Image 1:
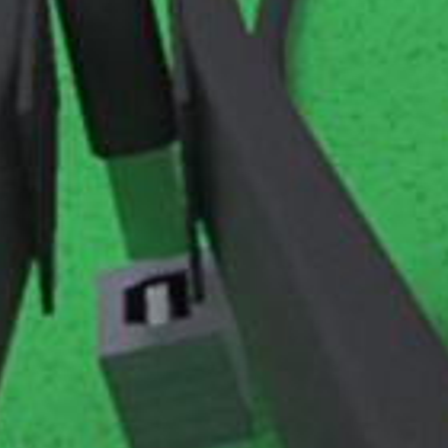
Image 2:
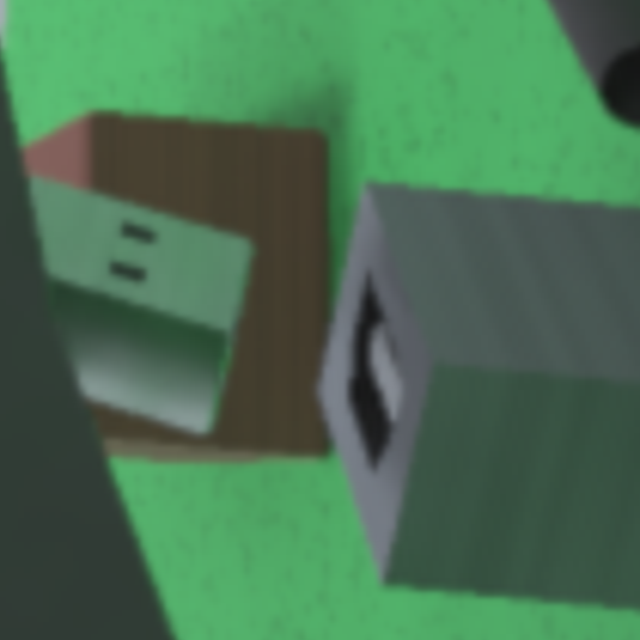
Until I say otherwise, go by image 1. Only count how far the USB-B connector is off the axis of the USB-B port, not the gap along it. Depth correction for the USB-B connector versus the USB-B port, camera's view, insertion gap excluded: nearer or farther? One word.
farther

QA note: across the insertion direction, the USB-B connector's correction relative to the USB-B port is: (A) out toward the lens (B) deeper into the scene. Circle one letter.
B

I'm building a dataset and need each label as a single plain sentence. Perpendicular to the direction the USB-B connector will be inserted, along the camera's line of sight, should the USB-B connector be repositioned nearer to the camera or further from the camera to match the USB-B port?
It should be repositioned further from the camera.

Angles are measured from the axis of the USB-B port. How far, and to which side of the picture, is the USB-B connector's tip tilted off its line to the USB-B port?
4.7° to the left

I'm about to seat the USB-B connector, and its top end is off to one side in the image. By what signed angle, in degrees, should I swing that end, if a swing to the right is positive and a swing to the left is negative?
-4.7°

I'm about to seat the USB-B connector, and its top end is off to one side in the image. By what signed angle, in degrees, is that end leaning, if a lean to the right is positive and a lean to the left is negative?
4.7°

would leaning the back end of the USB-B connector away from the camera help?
no

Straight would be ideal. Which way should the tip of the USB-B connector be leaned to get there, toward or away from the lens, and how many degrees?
Away from the lens, 17.2°

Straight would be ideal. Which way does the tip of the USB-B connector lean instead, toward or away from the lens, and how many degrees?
Toward the lens, 17.2°

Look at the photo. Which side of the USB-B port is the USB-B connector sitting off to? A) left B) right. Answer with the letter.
B

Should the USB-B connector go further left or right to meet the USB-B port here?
left

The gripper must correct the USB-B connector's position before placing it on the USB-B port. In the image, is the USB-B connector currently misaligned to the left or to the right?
To the right
